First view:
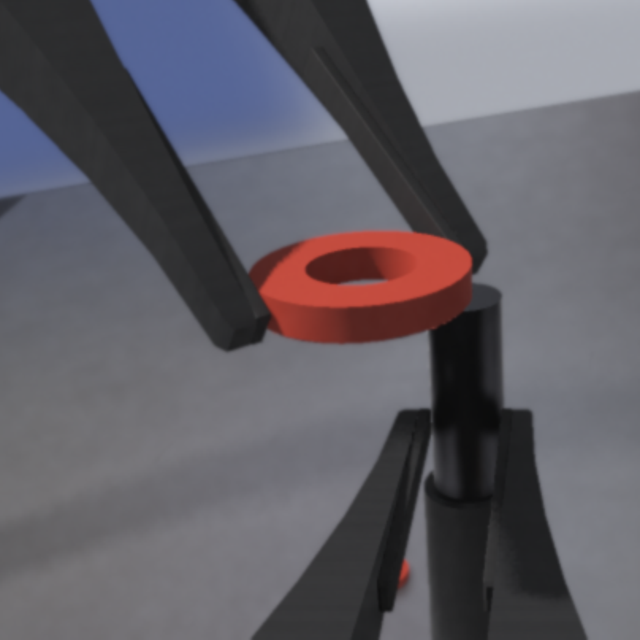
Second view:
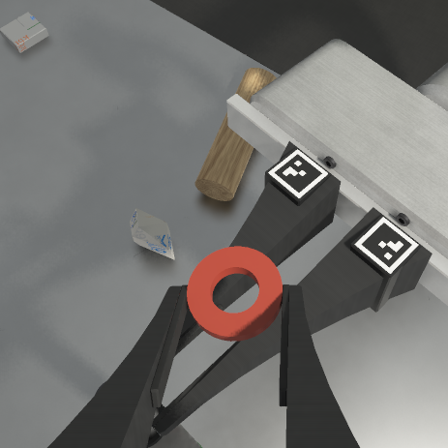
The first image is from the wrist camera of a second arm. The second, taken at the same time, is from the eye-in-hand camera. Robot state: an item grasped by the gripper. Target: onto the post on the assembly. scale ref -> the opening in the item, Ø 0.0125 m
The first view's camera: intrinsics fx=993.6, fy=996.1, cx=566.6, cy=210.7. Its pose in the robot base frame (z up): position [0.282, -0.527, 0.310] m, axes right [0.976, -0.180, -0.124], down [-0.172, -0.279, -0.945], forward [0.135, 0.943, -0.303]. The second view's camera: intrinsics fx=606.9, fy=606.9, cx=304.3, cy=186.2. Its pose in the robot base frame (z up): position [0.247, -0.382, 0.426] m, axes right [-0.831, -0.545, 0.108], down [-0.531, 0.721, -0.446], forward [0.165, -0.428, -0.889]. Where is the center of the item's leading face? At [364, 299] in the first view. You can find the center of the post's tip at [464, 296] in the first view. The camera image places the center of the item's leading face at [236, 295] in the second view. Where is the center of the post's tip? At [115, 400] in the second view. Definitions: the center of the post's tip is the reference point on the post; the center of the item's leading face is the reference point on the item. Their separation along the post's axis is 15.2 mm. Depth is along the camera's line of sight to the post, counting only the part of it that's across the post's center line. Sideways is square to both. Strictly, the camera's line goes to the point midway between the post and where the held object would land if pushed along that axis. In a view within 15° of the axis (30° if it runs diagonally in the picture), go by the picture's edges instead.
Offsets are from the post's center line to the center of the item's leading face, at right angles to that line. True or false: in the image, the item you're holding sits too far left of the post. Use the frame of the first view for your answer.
True
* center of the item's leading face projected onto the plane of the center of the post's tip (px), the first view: [372, 419]
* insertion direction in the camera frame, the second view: [-0.01, 0.52, 0.86]
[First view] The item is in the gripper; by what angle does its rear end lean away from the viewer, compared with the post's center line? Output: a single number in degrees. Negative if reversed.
0
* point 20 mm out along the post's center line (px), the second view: [93, 381]
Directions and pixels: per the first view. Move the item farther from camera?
Yes
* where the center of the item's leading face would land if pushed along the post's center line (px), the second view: [240, 314]
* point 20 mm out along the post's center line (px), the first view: [460, 171]
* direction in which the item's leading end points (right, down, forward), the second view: [-0.01, 0.52, 0.86]
